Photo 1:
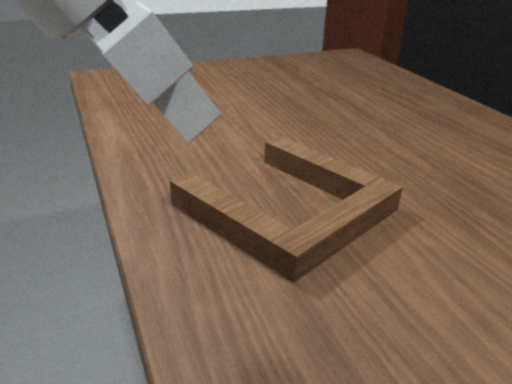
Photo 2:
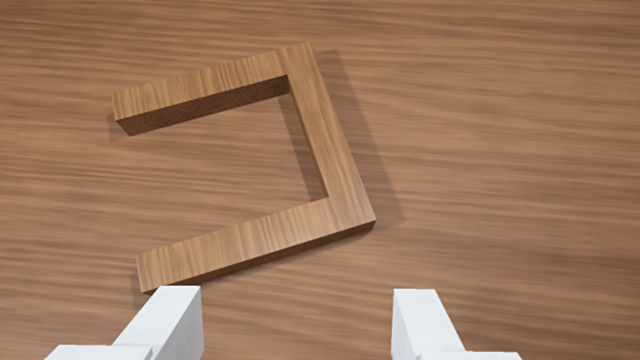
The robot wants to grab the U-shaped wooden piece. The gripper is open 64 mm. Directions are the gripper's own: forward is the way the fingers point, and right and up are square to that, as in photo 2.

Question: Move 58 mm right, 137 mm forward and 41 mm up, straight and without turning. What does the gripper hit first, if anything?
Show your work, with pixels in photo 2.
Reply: Path of the gripper's tip: [297, 317] to [404, 142]
Height above the table: 137 mm to 48 mm
Nothing is in the way.
Answer: Nothing

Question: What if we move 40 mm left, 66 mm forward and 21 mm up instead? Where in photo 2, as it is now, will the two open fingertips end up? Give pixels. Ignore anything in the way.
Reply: [158, 202] and [290, 203]

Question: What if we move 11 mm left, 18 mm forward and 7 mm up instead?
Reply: [187, 274] and [357, 276]

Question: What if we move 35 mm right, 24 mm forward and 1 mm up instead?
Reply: [308, 282] and [472, 284]
